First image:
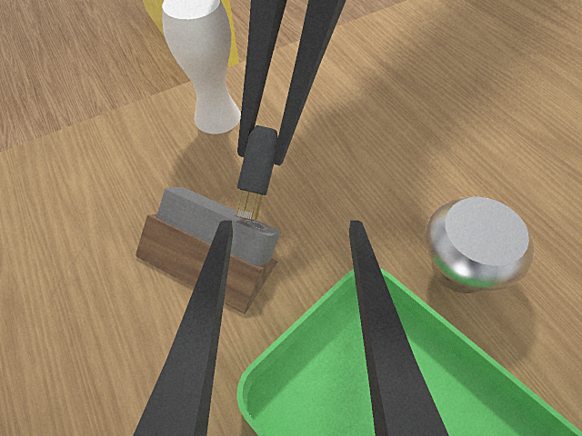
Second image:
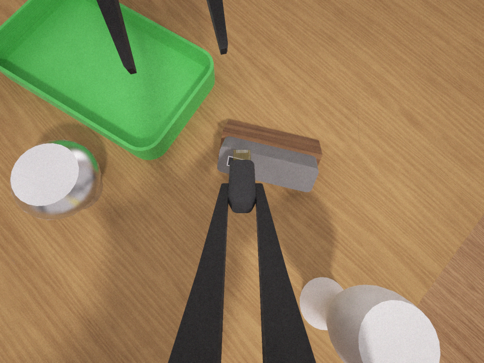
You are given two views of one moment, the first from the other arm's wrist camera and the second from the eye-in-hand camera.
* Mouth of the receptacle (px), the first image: [255, 224]
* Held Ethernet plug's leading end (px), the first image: [245, 218]
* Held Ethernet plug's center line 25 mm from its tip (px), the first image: [255, 174]
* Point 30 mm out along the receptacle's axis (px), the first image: [272, 176]
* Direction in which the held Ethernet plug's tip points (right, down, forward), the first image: [-0.23, 0.97, 0.02]
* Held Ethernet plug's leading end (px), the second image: [242, 153]
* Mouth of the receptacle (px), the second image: [236, 162]
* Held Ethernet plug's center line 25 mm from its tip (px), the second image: [242, 177]
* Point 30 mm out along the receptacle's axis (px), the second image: [228, 185]
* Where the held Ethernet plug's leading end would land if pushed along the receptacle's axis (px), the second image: [242, 150]
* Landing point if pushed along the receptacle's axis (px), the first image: [243, 224]

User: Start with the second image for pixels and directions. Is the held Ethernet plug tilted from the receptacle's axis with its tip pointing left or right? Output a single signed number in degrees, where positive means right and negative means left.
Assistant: -10

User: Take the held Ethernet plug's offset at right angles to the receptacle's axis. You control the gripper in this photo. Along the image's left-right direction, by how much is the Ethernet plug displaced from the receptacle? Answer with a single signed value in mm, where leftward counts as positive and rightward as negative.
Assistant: -2 mm

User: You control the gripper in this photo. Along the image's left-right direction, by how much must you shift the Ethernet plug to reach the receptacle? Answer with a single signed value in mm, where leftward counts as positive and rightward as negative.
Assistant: +2 mm

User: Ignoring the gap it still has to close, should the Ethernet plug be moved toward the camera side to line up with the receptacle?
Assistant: No

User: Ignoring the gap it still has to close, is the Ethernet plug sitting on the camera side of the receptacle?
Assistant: Yes

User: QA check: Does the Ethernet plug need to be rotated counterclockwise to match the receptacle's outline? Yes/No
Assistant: No

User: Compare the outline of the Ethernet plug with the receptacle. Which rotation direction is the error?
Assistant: Counterclockwise

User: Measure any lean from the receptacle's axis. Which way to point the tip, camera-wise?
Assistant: Away from the camera.

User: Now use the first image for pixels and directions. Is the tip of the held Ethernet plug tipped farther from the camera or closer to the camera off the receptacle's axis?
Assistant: Closer

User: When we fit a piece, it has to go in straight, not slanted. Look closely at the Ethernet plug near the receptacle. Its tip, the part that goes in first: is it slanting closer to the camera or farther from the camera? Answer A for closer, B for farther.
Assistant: A

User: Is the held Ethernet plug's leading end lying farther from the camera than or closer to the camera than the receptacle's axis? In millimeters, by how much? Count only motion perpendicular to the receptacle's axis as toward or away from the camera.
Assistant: 9 mm closer

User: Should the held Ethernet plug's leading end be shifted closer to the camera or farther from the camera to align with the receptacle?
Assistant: Farther
